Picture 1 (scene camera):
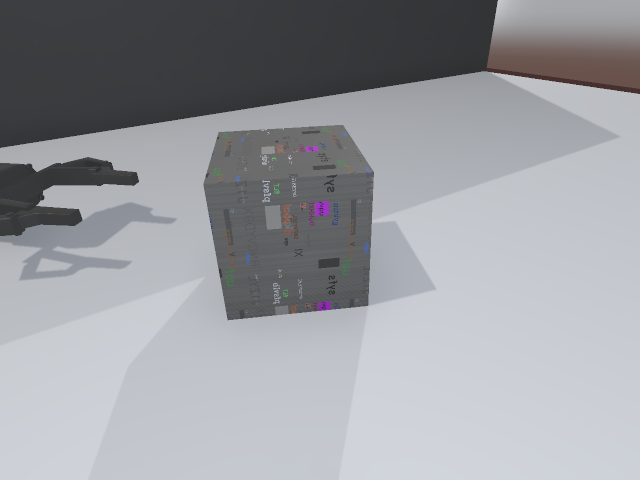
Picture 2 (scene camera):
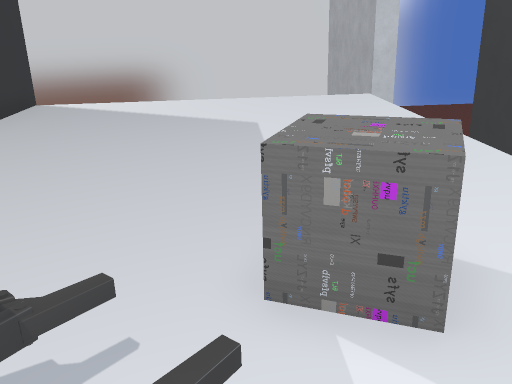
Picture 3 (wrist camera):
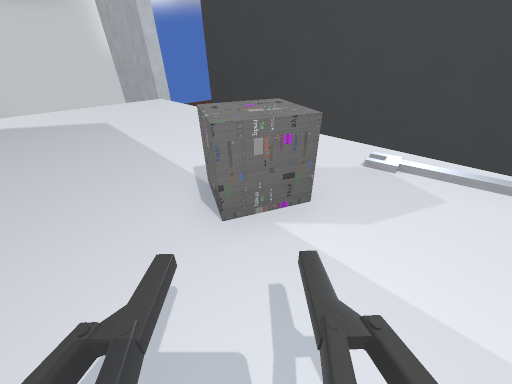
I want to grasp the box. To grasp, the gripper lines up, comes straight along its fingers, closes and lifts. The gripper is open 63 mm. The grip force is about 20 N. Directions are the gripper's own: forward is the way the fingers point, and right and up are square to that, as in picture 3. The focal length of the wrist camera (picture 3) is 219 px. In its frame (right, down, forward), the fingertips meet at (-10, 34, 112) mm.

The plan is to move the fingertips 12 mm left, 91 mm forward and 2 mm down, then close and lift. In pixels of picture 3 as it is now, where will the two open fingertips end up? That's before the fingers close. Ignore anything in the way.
(193, 179) and (266, 178)

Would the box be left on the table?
Yes.

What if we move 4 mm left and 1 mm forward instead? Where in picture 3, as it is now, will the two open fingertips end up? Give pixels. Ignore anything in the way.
(169, 259) and (291, 256)

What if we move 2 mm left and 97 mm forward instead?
(205, 174) and (276, 173)

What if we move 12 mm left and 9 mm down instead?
(157, 273) and (274, 270)
